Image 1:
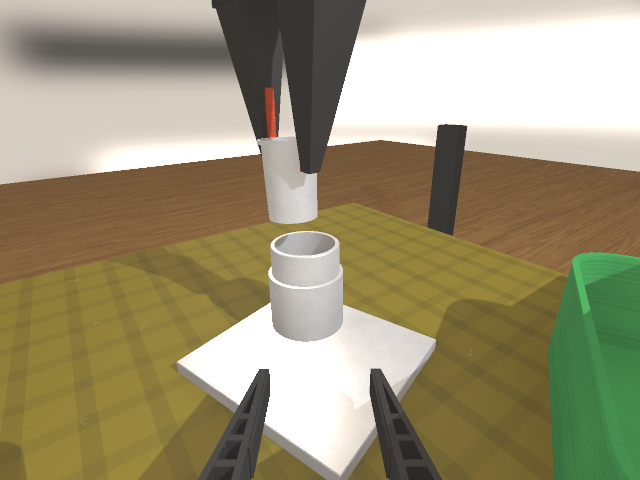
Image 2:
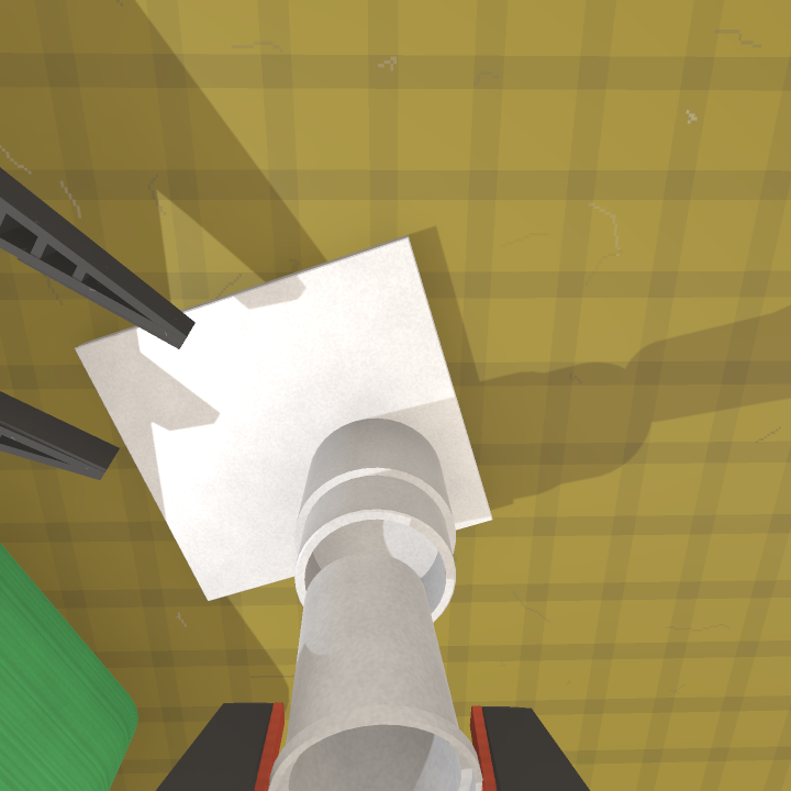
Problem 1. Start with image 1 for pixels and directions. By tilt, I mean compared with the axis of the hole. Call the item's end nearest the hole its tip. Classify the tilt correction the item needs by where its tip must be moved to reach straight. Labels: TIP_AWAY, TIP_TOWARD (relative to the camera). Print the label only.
TIP_AWAY
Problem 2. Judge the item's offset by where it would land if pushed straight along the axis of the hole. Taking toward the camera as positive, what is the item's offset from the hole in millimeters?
5.2 mm
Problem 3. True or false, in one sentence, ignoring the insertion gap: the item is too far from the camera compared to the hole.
False, it is not too far from the camera.
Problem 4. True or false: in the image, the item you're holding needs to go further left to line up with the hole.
False
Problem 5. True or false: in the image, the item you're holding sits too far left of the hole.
True
